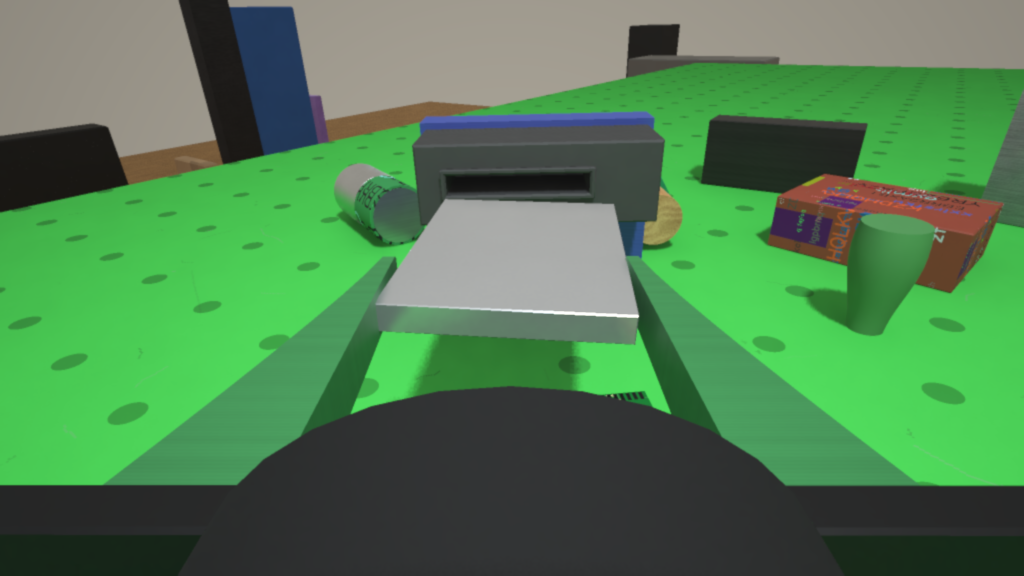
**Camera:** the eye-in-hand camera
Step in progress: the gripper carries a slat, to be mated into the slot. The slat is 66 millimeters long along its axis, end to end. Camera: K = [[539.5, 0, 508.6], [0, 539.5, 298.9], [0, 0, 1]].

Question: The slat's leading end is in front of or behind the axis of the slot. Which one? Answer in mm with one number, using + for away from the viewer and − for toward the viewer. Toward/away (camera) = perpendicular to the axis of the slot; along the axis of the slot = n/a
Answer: -1.0
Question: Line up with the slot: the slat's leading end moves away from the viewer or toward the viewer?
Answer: Away
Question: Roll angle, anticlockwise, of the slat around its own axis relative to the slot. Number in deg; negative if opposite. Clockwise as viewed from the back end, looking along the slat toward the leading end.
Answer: -1.5
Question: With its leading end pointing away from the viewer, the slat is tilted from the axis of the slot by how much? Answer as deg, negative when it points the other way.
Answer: -0.3
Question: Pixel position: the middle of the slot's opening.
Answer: [517, 184]
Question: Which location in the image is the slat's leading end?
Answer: [528, 211]
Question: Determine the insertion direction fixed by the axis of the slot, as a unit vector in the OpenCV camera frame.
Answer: [0.03, -0.46, 0.89]
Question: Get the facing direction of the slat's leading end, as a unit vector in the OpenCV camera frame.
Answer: [0.10, -0.46, 0.88]
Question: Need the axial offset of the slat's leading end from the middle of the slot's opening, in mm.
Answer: 31.8
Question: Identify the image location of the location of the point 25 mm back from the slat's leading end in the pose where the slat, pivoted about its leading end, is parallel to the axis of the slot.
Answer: [528, 242]
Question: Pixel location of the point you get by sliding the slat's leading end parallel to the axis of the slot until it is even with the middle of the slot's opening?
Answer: [527, 182]
